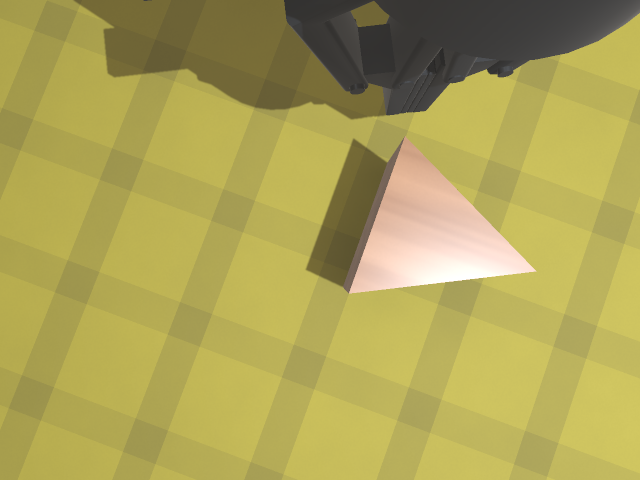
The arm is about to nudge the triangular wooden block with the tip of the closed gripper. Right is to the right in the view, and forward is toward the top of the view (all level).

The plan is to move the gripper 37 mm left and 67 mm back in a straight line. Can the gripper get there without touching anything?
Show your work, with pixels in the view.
Path of the gripper's tip: (403, 94) to (308, 267)
Height above the table: 31 mm to 31 mm
After 13 mm, a finger hits the triangular wooden block at (405, 136).
Answer: No
